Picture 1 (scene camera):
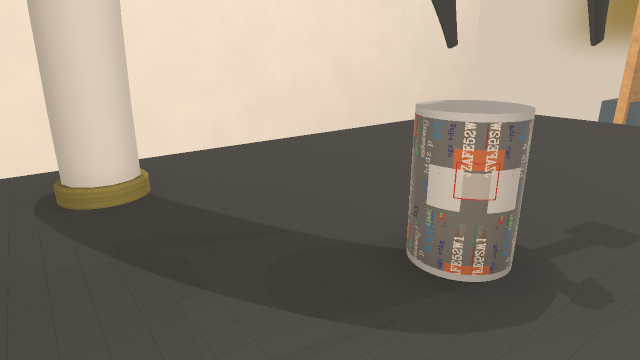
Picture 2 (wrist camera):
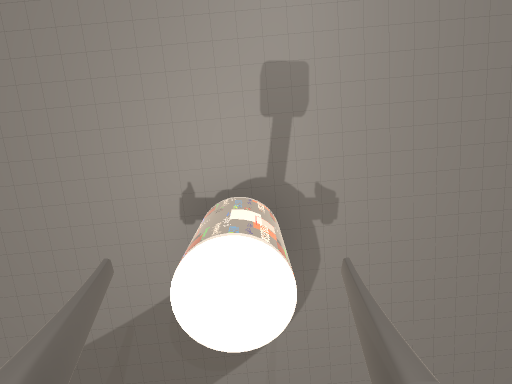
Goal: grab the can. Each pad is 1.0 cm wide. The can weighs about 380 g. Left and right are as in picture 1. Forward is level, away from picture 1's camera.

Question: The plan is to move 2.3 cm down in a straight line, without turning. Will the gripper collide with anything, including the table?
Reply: No
